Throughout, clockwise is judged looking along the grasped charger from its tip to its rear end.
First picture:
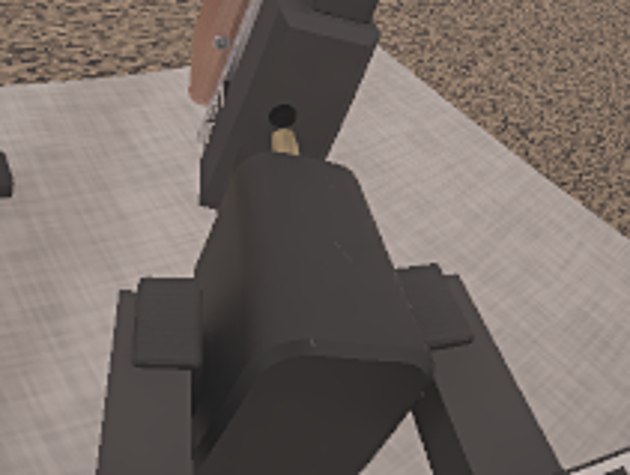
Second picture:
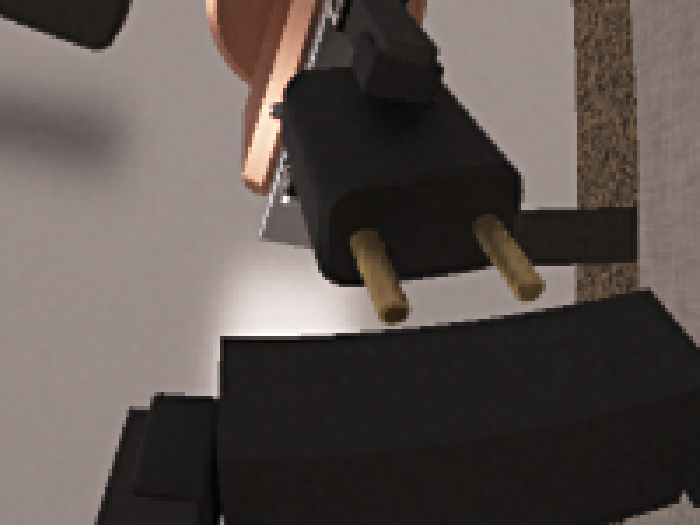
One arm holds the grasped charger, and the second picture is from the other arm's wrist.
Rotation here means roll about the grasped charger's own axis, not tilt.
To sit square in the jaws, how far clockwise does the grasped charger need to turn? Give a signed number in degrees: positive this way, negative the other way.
15
